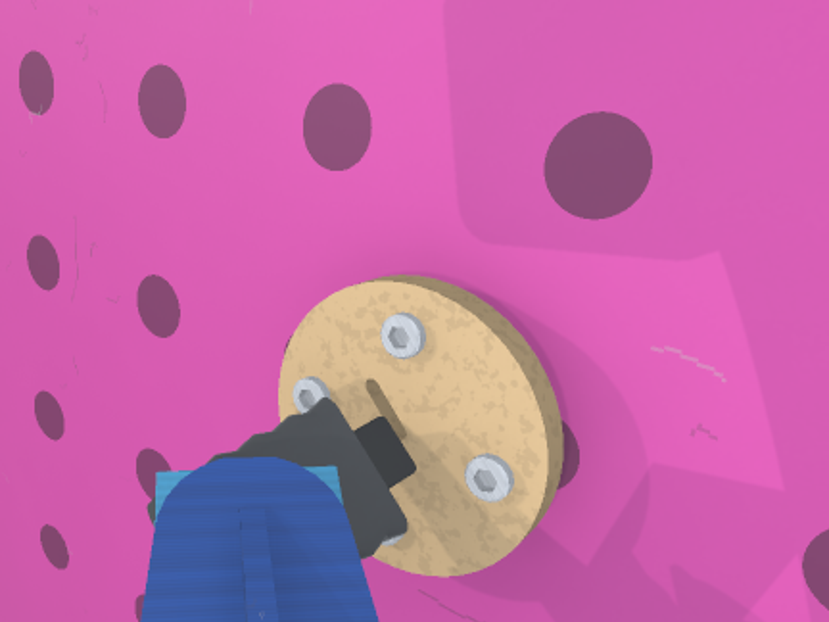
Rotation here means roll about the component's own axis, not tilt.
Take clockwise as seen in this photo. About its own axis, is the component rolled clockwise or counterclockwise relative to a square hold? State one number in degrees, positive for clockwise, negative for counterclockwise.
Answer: 26
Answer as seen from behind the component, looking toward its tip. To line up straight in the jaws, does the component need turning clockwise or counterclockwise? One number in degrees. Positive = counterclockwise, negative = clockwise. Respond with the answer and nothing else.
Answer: 26
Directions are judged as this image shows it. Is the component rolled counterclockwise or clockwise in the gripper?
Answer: Clockwise
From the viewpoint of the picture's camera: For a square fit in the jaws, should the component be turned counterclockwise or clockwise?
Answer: Counterclockwise
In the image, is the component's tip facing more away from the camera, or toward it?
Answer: Away
